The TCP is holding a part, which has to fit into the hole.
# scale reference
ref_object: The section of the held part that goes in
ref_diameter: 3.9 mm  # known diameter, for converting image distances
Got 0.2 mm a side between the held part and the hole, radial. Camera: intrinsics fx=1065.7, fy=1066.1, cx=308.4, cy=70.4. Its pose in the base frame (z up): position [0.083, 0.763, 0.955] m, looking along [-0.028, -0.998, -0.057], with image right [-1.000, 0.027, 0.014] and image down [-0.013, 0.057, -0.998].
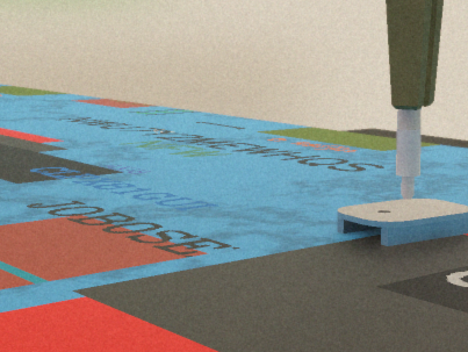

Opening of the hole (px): [384, 211]
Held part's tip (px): [407, 198]
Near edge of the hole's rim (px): [384, 212]
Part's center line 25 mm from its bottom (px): [409, 116]
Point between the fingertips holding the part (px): [413, 107]
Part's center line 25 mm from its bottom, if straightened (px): [409, 116]
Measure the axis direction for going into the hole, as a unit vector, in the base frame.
[0.00, 0.00, -1.00]
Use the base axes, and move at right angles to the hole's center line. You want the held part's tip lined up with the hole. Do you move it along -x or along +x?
+x
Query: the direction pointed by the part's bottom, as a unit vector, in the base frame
[0.00, 0.00, -1.00]
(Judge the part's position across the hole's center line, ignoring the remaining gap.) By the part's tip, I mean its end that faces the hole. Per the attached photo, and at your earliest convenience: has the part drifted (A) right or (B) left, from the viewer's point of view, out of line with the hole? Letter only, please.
A
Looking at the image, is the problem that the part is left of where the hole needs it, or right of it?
It's right of it.
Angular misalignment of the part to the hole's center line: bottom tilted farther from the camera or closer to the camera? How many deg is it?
0°
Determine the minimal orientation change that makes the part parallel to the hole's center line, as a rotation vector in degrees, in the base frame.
[0, 0, 0]
